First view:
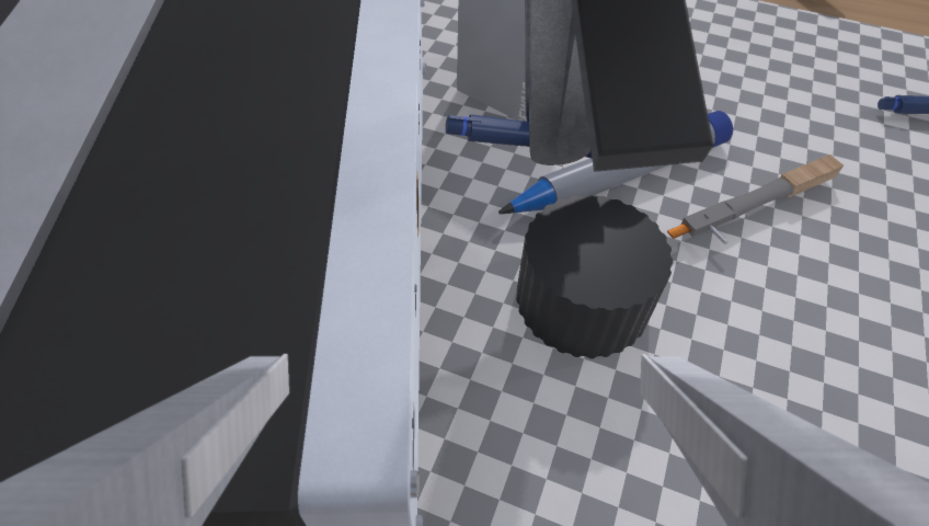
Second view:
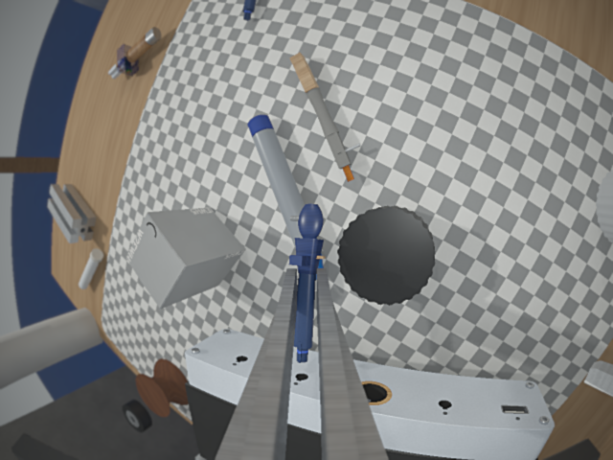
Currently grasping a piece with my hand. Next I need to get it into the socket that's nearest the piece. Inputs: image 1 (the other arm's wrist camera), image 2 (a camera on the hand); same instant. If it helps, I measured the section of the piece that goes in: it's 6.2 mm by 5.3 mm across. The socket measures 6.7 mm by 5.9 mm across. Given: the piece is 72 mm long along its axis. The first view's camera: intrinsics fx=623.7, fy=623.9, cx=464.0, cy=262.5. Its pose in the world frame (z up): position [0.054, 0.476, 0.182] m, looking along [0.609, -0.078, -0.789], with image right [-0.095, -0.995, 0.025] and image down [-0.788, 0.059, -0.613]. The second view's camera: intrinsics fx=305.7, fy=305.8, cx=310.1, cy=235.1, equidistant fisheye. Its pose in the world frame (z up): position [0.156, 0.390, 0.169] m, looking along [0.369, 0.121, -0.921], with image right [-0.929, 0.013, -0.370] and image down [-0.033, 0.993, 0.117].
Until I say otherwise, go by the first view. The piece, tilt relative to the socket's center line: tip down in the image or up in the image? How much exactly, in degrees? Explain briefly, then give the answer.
Tip at (446, 125)
20 mm back along its center line: (508, 132)
If it were straight, that would be at (510, 125)
The difference has a component of 6.9 px down in the image
At about 3.25 px/mm, that's 6.9 / 3.25 = 2.1 mm
Its rear end leans asin(2.1 / 20) = 6° that way, so its tip points up in the image
Answer: Up, 6°

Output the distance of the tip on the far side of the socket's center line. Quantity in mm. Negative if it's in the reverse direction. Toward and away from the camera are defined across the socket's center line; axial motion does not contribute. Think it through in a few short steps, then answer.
The first view: tip at (446, 125), socket at (419, 124)
The second view: tip at (301, 360), socket at (301, 376)
Let g be the gap along the axis, d the offset away from the first view's camera, and s the offset downward in the first view
s ≈ 0.2 mm
In the first view it looks 8.6 mm out along the axis: 1.0 g + 0.03 d = 8.6
In the second view it looks 7.5 mm out along the axis: 0.82 g + 0.5 d + 0.27 s = 7.5
Solving: g = 8.6 mm, d = 0.8 mm
Answer: 0.8

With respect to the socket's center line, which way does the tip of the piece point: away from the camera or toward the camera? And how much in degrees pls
Toward, 9°
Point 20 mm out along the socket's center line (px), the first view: (483, 124)
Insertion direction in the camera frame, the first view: [-1.00, 0.01, -0.04]
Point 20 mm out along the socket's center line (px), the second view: (303, 340)
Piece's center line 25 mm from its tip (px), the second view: (305, 308)
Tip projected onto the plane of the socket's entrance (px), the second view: (301, 375)
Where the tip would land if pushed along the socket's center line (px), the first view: (419, 125)

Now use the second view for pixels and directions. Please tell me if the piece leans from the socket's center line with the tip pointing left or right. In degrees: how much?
Left, 1°

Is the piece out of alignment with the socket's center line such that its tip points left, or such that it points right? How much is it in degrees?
Left, 1°
